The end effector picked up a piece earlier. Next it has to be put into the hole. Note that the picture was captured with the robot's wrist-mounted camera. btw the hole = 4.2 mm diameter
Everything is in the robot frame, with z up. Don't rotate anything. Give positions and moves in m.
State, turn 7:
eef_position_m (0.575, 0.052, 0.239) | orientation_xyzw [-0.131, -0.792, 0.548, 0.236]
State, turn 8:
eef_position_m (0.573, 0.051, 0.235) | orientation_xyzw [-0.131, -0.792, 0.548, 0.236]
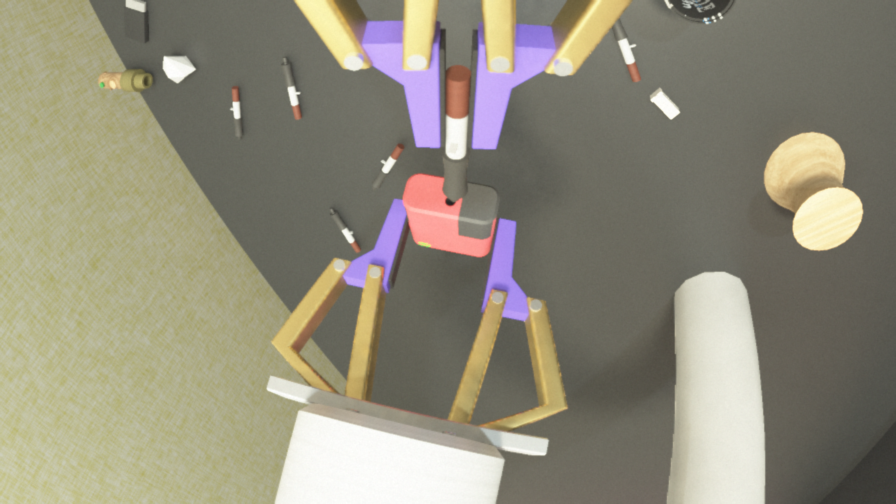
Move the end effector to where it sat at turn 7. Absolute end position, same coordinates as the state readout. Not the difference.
(0.575, 0.052, 0.239)
